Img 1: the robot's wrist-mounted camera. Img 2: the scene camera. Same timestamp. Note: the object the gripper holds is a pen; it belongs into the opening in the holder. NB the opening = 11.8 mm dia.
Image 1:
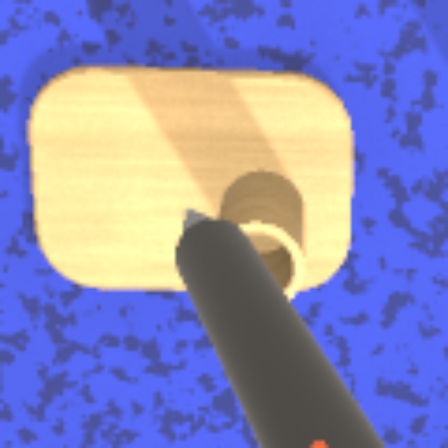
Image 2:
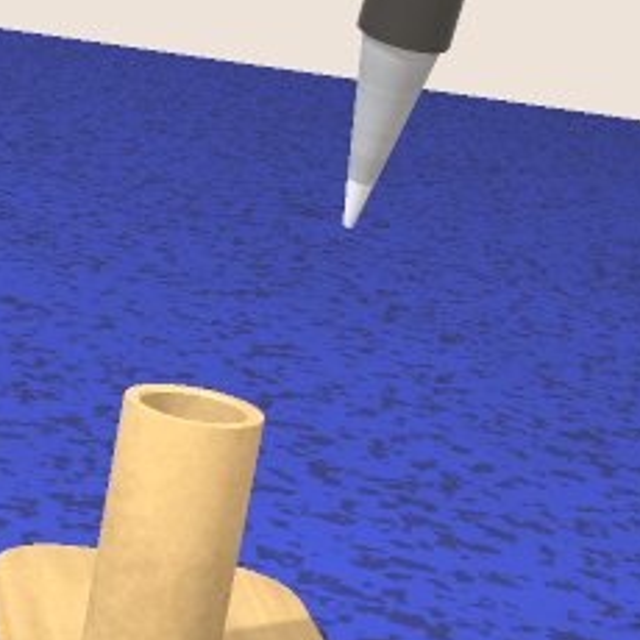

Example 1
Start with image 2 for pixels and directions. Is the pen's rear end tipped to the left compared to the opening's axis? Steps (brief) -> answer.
Leading end at (347, 225)
20 mm back along its center line: (395, 60)
If it were straight, that would be at (382, 50)
The difference has a component of 14.5 px to the right
At about 9.13 px/mm, that's 14.5 / 9.13 = 1.6 mm
Its rear end leans asin(1.6 / 20) = 5° that way, so its leading end points to the left
Answer: no
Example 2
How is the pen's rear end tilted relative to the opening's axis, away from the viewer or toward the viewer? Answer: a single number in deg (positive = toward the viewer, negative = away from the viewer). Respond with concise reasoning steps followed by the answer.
If it were straight, the pen would be seen about 80° from end-on
It's seen about 69° from end-on
Its rear end leans 80 - 69 = 11° toward the viewer, so its leading end points away from the viewer
Answer: 11
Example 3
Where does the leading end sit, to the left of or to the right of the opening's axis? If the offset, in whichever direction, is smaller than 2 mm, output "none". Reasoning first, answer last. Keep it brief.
Leading end at (347, 225), opening at (194, 405)
Gap along the axis ≈ 20.5 mm
Pushed straight in, it lands at (313, 398)
Its miss has a component of 116.0 px to the right
Scale that way ≈ 8.91 px/mm
Offset = 116.0 / 8.91 = 13.0 mm
Answer: right
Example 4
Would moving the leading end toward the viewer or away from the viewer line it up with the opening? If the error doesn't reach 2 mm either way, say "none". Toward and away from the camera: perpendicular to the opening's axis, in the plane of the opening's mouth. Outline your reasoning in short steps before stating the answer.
Image 2: leading end at (347, 225), opening at (194, 405)
Image 1: leading end at (188, 211), opening at (257, 267)
Let g be the gap along the axis, d the offset away from image 2's camera, and s the offset to the right in image 2
s ≈ 13.0 mm
In image 2 it looks 23.0 mm out along the axis: 0.97 g + 0.26 d - 0.01 s = 23.0
In image 1 it looks -10.8 mm across the axis (right is positive): -0.99 d + 0.14 s = -10.8
Solving: g = 20.4 mm, d = 12.7 mm
Answer: toward
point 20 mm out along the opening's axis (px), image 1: (253, 310)
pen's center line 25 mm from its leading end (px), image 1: (216, 260)
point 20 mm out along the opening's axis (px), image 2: (226, 228)
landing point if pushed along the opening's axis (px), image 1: (198, 174)
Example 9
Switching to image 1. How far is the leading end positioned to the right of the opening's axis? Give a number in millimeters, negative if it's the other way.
-11.8
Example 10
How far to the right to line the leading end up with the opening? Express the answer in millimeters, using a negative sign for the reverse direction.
11.8
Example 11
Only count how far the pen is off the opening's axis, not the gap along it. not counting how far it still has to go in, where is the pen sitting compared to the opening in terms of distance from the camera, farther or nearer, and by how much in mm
nearer, 13.8 mm
